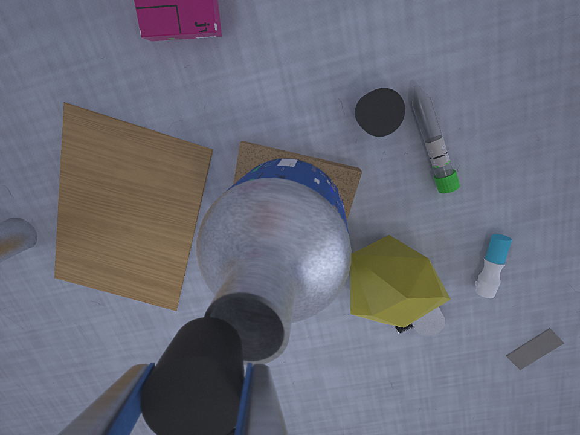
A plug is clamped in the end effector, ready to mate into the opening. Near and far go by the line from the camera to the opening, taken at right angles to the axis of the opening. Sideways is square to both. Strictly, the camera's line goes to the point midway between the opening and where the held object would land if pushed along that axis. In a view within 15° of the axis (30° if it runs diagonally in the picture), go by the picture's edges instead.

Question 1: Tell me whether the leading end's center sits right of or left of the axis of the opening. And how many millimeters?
9.6 mm left
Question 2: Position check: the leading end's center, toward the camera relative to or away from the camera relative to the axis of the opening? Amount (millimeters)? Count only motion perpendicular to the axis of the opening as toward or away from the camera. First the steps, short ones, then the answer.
Leading end at [207, 348], opening at [245, 330]
Gap along the axis ≈ 3.3 mm
Pushed straight in, it lands at [210, 341]
Its miss has a component of 23.4 px away from the camera
Scale that way ≈ 2.31 px/mm
Offset = 23.4 / 2.31 = 10.1 mm
Answer: 10.1 mm away
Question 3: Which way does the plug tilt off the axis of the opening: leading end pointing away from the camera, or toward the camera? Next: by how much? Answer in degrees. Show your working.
Leading end at [207, 348]
20 mm back along its center line: [196, 391]
If it were straight, that would be at [182, 400]
The difference has a component of 11.3 px toward the camera
At about 2.58 px/mm, that's 11.3 / 2.58 = 4.4 mm
Its back end leans asin(4.4 / 20) = 13° that way, so its leading end points away from the camera
Answer: 13 deg away
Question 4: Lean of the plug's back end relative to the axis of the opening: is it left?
No
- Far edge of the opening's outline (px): [233, 357]
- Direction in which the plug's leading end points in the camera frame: [-0.11, -0.19, 0.98]
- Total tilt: 15 deg
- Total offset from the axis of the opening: 13.9 mm
